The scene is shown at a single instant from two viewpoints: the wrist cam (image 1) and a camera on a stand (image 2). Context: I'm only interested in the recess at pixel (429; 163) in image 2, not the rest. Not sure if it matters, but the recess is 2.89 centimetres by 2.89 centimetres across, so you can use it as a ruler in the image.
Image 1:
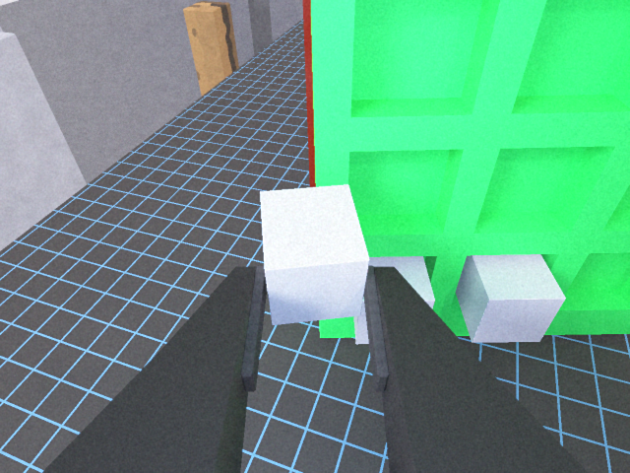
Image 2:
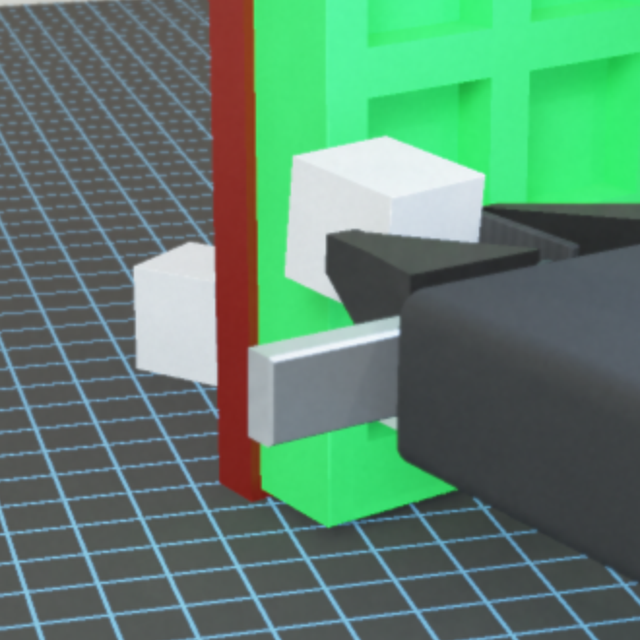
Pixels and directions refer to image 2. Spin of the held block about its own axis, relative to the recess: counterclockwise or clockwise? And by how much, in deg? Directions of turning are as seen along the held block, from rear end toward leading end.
1° clockwise
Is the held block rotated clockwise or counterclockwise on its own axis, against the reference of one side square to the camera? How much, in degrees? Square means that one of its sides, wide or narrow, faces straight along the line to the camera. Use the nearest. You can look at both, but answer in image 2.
27° counterclockwise
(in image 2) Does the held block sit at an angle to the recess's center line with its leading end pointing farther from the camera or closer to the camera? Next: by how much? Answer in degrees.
9° closer
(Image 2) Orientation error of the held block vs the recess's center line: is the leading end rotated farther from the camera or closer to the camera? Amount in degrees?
9° closer
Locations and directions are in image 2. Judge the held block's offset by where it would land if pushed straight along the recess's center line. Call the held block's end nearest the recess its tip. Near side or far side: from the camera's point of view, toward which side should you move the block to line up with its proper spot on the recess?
Far side
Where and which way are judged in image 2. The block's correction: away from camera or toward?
Away from the camera.
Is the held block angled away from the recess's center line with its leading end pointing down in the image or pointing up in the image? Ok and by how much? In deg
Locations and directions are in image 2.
2° up
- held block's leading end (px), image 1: [305, 219]
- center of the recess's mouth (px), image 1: [399, 196]
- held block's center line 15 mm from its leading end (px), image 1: [311, 262]
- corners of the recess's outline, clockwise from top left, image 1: [349, 151], [463, 149], [442, 234], [346, 235]
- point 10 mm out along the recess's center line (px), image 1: [405, 219]
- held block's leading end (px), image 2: [335, 205]
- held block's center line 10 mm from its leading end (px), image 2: [373, 222]
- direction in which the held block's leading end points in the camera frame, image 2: [-0.66, -0.31, 0.69]
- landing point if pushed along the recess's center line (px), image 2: [314, 197]
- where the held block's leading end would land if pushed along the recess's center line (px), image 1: [305, 204]
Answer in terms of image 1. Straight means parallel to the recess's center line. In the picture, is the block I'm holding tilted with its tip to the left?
Yes
